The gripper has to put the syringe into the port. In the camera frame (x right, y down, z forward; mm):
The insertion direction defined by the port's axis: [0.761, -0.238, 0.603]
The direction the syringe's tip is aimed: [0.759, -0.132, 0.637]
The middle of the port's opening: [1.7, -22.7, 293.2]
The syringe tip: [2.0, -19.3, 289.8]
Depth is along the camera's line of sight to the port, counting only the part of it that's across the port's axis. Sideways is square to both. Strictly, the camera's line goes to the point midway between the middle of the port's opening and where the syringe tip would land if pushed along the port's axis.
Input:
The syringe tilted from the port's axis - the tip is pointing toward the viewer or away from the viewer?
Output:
Away

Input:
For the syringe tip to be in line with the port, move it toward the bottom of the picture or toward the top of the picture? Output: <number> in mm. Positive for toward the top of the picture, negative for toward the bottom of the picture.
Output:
3.1

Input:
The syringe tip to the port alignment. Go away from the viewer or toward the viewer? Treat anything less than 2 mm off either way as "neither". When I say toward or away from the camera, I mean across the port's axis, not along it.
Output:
Away

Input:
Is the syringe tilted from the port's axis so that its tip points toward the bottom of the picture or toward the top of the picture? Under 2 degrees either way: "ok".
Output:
Down
